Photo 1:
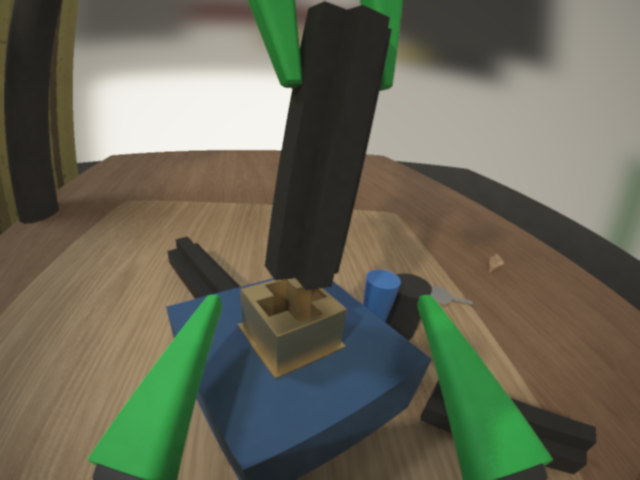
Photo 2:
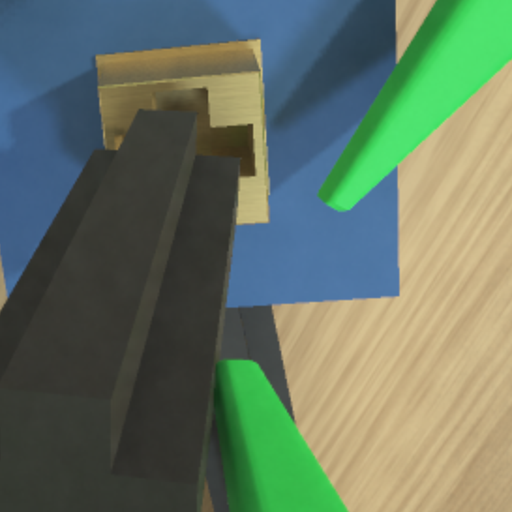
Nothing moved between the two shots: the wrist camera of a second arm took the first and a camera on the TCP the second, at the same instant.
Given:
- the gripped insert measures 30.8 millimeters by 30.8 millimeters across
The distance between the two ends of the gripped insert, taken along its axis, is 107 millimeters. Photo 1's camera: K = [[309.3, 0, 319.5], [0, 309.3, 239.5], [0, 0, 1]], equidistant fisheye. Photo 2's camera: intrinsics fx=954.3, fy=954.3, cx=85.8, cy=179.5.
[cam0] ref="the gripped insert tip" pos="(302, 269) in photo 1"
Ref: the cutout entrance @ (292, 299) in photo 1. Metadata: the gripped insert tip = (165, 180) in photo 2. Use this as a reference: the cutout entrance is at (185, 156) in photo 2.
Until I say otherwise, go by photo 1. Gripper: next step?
Swing the gripped insert's tail end 5° left and 3° toward the camera, pivoting on its tip. Turn it 7° counterclockwise, as seen from its tail end. Move the gripped insert 3.4 mm left and 2.5 mm toward the camera. Then push it straight in.
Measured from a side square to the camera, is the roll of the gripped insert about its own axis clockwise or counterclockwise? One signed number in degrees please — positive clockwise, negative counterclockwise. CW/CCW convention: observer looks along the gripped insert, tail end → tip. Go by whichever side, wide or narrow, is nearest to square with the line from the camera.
-31
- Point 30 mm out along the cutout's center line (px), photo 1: (296, 240)
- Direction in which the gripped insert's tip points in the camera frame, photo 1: [-0.18, 0.91, 0.38]
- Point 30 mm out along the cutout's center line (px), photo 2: (186, 204)
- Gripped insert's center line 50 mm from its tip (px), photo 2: (131, 284)
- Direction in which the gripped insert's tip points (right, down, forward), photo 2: [0.19, -0.34, 0.92]
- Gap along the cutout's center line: 14.5 mm
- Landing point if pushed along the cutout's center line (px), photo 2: (166, 158)
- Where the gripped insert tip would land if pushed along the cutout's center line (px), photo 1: (299, 296)
